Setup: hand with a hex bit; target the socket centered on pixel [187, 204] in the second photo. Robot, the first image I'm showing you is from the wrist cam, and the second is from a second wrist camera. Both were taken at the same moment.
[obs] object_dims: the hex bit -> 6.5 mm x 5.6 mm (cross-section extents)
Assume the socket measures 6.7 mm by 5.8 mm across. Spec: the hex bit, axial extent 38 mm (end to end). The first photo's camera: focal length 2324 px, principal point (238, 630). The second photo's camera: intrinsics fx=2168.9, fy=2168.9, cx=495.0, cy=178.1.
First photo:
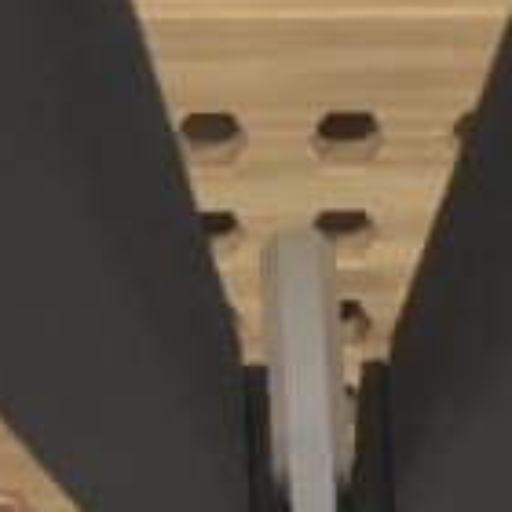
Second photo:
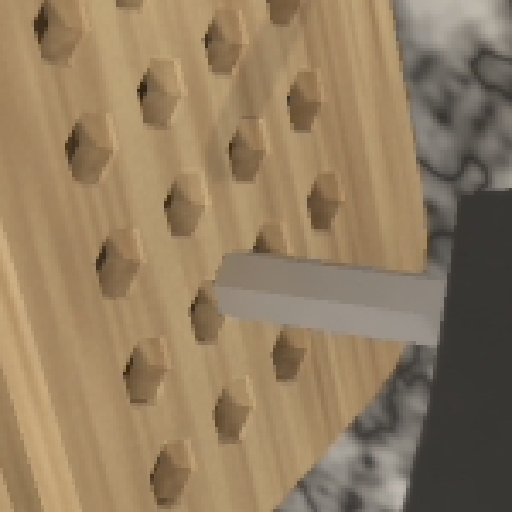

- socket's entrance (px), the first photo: (341, 238)
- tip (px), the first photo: (296, 248)
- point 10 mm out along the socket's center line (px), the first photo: (348, 317)
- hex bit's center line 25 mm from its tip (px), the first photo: (310, 475)
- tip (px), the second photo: (229, 282)
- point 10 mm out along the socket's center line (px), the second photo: (279, 218)
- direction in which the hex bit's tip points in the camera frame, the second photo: [-0.90, -0.10, 0.42]
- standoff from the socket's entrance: 7 mm
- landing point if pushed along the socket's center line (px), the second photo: (167, 271)
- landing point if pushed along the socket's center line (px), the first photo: (293, 195)
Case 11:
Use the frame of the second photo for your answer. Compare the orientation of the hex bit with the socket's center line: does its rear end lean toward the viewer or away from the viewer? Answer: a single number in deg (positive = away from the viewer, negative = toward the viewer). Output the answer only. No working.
2
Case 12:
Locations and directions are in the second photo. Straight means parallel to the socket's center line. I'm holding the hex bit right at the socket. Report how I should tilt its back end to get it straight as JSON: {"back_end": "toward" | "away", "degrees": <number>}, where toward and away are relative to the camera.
{"back_end": "toward", "degrees": 2}
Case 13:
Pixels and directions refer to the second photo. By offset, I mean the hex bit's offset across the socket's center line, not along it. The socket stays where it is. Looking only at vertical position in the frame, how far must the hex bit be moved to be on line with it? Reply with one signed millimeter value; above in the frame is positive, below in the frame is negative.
+6 mm
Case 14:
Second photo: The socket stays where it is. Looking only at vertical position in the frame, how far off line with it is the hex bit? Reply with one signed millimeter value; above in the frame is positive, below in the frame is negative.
-6 mm
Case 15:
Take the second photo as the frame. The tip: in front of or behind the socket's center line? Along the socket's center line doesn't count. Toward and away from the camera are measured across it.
in front
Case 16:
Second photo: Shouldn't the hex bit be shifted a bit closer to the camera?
No
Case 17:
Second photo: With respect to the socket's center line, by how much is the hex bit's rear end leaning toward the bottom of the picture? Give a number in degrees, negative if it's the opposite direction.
-1
